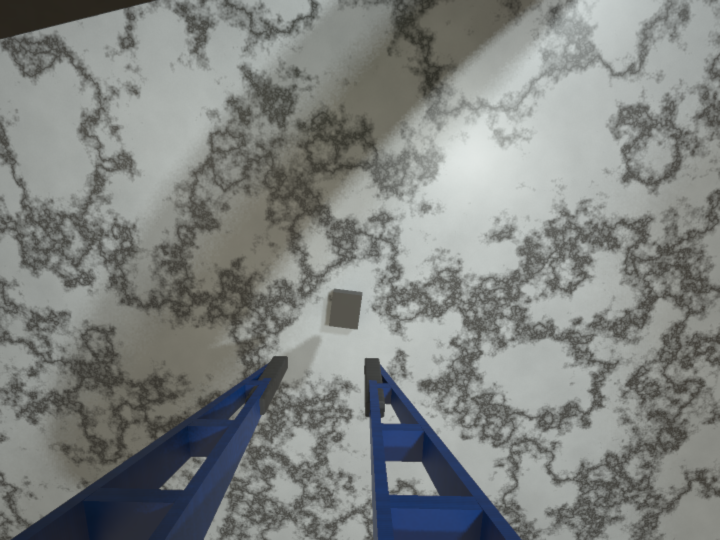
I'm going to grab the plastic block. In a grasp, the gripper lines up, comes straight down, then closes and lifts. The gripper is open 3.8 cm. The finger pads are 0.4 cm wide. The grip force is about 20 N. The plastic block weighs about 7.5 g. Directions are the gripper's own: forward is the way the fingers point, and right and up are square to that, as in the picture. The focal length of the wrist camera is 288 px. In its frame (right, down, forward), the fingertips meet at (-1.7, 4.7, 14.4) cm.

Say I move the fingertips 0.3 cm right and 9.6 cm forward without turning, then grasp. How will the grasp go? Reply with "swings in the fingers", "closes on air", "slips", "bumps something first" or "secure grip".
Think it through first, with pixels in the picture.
Open fingertips: (320, 305) and (366, 306)
Their height above the table: 0.7 cm
Way in: clear.
The fingers overlap it by 0.5 cm from their tips.
Width at the pads: 2.4 cm
Once gripped, the pads press on it about 5° from head-on.
Weight: about 7.5 g
Center of mass: (345, 308), 0.2 cm horizontally from the middle of where it's gripped
The pads can hold that.
Answer: secure grip

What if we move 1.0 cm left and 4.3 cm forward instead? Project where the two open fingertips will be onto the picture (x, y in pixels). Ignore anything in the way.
(289, 329) and (348, 331)

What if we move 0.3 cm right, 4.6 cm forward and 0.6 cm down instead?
(309, 337) and (367, 338)
